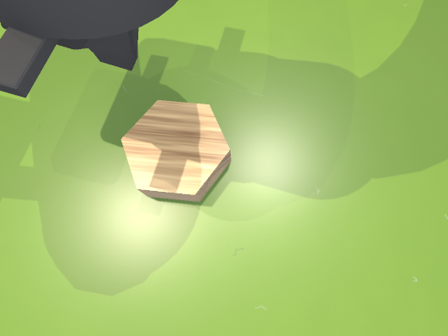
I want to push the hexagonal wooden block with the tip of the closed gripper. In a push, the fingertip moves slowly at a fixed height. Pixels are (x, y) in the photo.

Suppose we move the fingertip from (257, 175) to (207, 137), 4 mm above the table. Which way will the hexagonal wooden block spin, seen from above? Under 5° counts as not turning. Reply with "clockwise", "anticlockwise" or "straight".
anticlockwise
